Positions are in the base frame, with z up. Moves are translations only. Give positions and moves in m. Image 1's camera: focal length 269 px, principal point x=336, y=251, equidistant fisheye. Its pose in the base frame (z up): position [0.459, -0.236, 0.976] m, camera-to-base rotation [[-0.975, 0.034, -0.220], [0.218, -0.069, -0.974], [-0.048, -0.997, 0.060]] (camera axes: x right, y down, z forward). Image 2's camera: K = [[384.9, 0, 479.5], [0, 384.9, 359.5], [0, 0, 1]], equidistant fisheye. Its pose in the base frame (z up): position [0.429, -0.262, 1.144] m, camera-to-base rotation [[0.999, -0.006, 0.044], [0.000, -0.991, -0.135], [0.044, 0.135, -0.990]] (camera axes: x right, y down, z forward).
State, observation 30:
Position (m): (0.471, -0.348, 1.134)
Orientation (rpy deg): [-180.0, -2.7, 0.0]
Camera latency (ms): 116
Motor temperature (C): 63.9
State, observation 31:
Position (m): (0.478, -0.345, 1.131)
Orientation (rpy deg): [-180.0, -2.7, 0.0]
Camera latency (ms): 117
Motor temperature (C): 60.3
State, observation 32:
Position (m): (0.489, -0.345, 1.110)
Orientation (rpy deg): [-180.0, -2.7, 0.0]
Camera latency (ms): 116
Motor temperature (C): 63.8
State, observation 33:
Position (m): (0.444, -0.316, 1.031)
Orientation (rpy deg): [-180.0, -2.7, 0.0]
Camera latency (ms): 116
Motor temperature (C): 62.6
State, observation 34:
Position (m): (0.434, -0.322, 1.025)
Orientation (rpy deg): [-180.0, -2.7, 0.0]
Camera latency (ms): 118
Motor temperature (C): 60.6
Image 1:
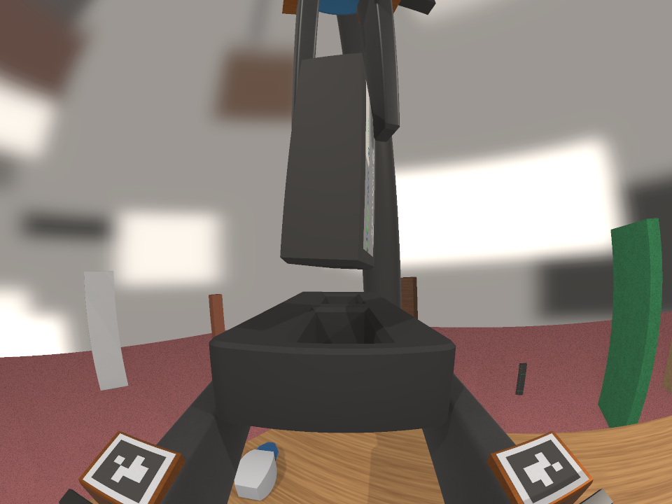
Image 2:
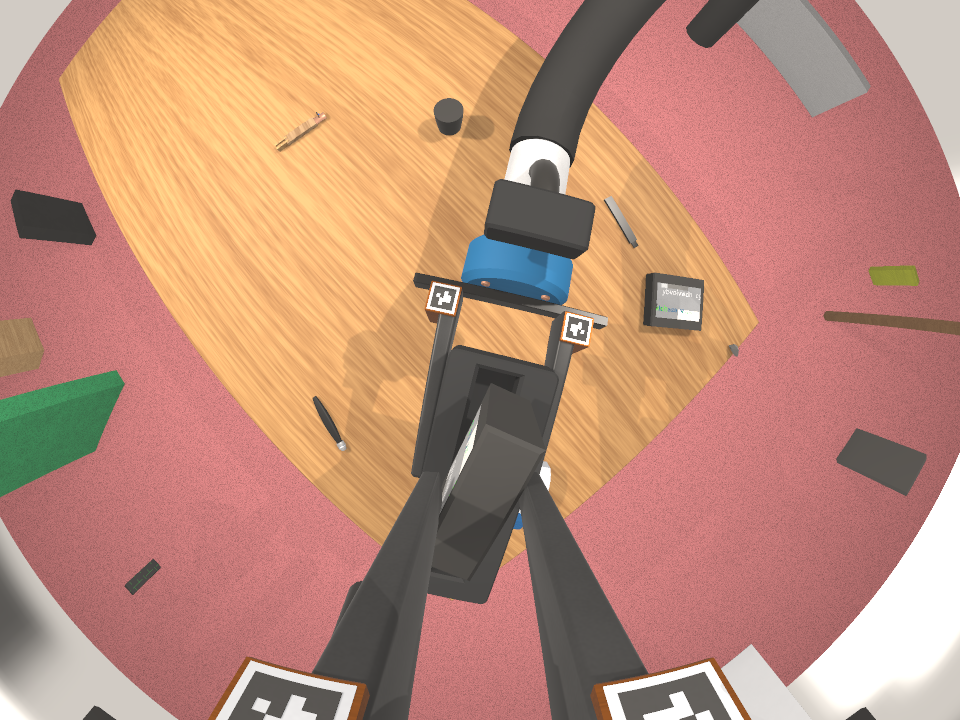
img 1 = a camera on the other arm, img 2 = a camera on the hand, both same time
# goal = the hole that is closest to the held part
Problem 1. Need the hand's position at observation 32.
(0.489, -0.345, 1.110)

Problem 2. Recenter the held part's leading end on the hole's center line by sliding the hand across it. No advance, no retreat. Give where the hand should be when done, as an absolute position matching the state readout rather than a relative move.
(0.434, -0.319, 1.025)

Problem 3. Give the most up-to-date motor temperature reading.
60.6 C
